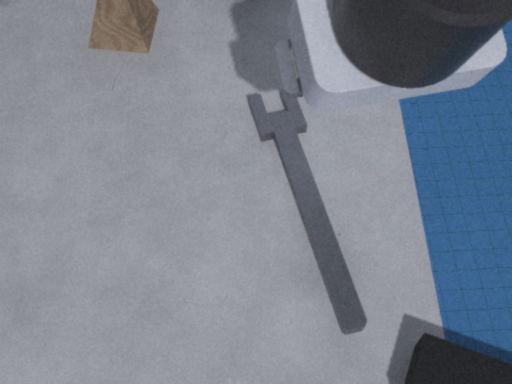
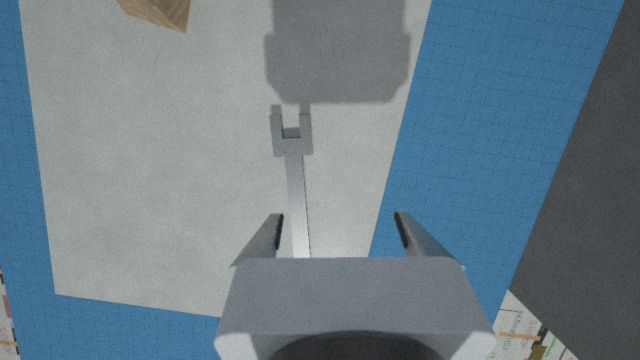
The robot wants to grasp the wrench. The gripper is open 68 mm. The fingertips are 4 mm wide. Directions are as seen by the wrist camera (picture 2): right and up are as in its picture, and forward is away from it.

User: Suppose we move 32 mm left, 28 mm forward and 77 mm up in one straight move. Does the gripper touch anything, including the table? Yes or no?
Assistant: No
